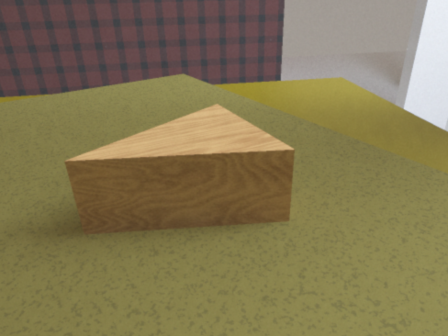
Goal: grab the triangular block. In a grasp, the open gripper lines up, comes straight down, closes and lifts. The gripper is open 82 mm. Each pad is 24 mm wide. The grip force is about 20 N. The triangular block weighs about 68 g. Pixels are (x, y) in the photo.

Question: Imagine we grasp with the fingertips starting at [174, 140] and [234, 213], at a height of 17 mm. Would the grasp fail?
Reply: No
